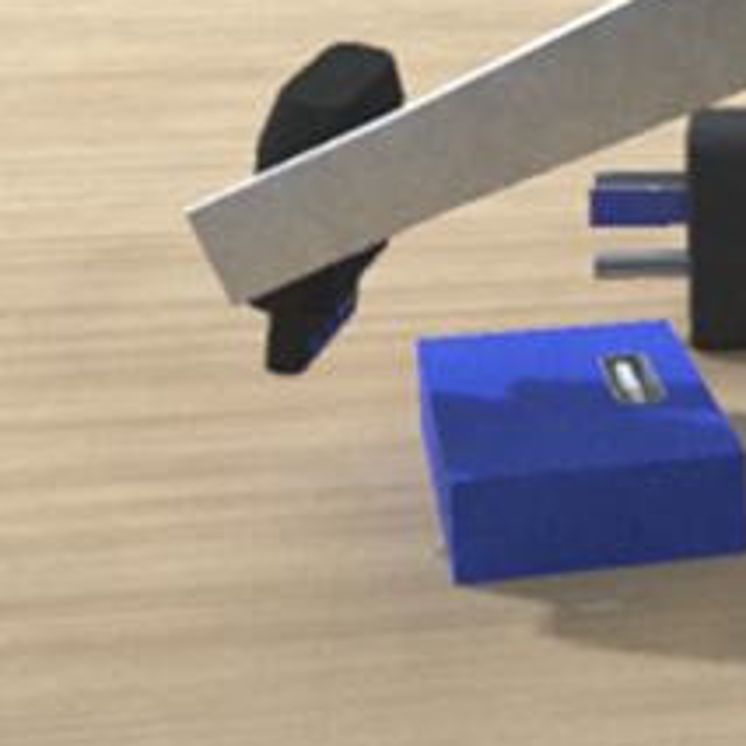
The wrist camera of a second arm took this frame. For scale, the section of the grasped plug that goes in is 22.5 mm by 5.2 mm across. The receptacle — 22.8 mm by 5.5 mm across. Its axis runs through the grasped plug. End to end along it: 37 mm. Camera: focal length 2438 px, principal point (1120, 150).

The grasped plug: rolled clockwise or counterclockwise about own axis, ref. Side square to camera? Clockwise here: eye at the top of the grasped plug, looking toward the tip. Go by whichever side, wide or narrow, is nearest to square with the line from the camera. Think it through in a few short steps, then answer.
Across its tip, its midline runs from (291, 333) to (331, 342)
Square to the camera, that would run from (290, 336) to (332, 339)
So it's rolled about 18° clockwise
Final answer: clockwise
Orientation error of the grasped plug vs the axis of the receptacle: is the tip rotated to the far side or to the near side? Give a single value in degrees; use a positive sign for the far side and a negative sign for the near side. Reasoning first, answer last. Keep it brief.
If it were straight, the grasped plug would be seen about 75° from end-on
It's seen about 62° from end-on
Its top leans 75 - 62 = 13° to the near side, so its tip points to the far side
Final answer: +13
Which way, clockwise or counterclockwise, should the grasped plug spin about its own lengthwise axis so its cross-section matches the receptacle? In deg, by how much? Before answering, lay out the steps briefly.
Across its tip, its midline runs from (291, 333) to (331, 342)
Matched to the receptacle, that would run from (290, 337) to (332, 338)
So it's rolled about 22° clockwise
Final answer: 22° counterclockwise
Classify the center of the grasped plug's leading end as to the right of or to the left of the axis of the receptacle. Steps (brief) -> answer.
Tip at (311, 337), receptacle at (631, 376)
Gap along the axis ≈ 9.0 mm
Pushed straight in, it lands at (315, 404)
Its miss has a component of 316.6 px left
Scale that way ≈ 7.77 px/mm
Offset = 316.6 / 7.77 = 40.7 mm
Final answer: left
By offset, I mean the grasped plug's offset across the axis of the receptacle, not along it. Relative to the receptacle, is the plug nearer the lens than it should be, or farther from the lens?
Nearer
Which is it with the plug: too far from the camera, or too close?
Too close to the camera, 2.7 mm.
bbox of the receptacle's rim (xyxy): [599, 352, 664, 402]
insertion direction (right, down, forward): [-0.01, 0.98, 0.20]
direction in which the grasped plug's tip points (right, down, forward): [-0.21, 0.91, 0.36]
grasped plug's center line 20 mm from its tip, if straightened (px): (302, 187)
